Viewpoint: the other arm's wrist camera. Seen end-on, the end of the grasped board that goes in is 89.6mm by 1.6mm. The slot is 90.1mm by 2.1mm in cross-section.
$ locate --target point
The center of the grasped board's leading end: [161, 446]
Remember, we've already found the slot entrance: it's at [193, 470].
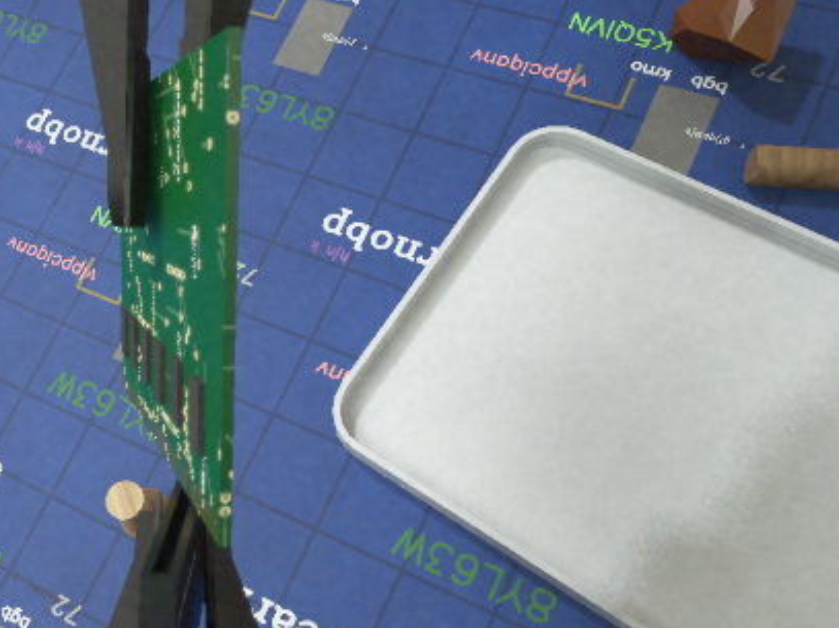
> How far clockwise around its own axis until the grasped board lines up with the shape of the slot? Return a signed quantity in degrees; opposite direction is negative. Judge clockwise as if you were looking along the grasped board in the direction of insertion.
18
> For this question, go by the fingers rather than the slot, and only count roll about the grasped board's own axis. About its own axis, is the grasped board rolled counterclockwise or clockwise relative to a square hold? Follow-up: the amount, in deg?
18° counterclockwise
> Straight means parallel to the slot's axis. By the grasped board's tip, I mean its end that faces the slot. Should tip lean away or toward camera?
toward
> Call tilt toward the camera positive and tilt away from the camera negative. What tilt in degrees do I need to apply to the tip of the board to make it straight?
+3°
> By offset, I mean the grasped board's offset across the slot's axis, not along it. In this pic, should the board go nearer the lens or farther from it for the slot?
Nearer
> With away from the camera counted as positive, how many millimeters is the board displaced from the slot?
7 mm
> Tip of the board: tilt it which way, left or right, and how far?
2° to the left
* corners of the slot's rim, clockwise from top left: [206, 417], [216, 417], [170, 568], [153, 567]
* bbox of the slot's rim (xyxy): [153, 417, 216, 568]
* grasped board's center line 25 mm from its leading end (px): [161, 309]
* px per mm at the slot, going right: 5.7
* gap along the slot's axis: 0.002 m
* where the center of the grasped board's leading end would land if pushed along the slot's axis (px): [161, 458]
